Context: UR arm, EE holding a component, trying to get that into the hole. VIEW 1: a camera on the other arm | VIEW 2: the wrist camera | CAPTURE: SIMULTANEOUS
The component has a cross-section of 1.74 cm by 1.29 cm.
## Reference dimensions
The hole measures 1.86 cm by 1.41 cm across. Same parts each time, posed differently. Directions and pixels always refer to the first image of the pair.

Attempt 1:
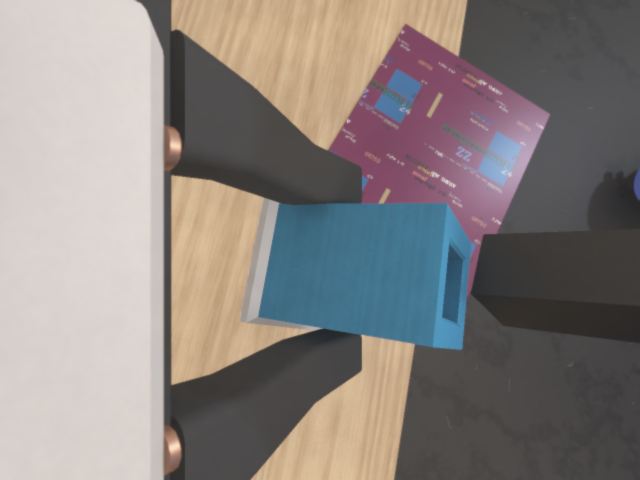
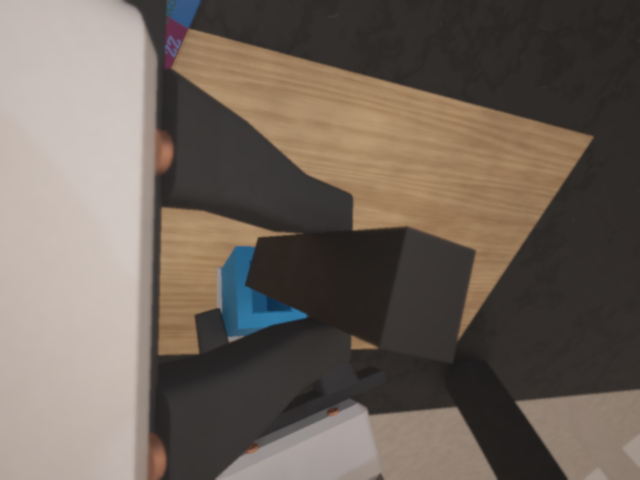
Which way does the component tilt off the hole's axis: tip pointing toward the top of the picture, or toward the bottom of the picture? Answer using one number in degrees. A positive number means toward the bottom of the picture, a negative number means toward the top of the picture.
2.0
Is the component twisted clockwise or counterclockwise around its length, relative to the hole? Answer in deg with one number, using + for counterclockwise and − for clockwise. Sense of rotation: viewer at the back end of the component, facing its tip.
-14.5
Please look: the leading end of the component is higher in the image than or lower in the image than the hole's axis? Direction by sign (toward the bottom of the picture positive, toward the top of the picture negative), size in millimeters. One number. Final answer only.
-1.5
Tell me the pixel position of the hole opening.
[455, 285]

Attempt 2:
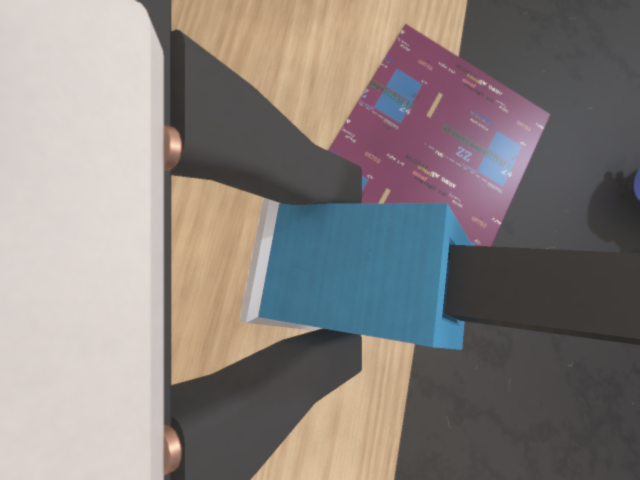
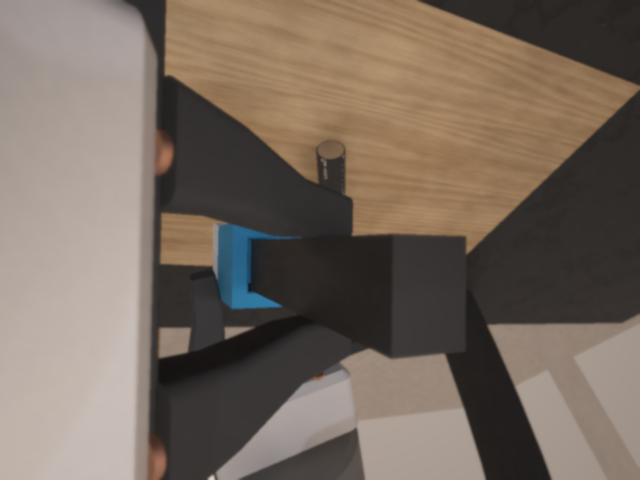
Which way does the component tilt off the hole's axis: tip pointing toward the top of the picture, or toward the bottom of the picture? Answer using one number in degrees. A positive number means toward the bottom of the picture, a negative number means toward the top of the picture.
0.0
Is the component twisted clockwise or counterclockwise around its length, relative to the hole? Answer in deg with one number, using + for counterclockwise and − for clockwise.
0.0
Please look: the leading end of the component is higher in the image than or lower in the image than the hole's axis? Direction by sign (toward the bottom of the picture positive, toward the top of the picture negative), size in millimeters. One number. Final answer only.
0.0
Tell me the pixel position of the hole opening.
[455, 285]

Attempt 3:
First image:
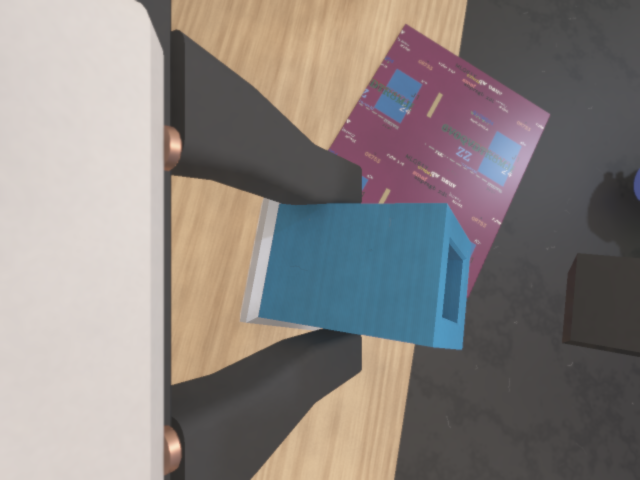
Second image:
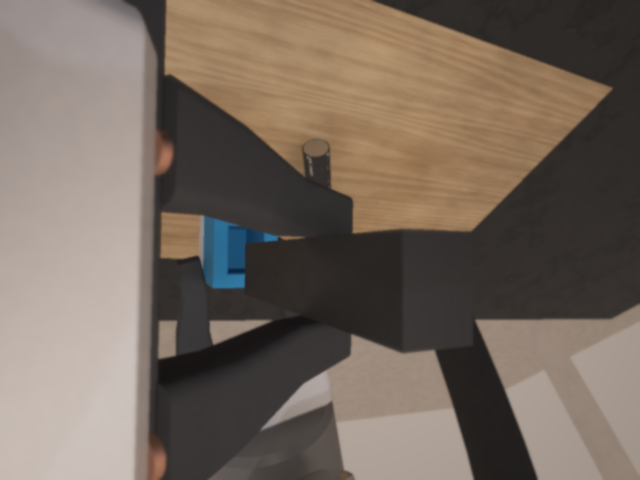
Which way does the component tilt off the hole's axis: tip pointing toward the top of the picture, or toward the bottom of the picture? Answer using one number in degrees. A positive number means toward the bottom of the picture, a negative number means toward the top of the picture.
-2.4
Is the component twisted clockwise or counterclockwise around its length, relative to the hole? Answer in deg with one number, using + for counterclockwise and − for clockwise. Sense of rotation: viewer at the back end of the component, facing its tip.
0.0
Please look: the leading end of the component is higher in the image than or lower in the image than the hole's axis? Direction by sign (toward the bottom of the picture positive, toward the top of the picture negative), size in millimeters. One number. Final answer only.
1.0
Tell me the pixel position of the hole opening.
[455, 285]
